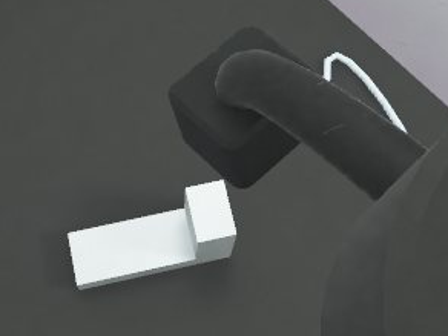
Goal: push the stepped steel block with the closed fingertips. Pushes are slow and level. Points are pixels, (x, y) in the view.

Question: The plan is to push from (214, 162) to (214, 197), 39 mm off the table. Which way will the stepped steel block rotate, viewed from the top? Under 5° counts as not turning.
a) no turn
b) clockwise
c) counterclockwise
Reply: b
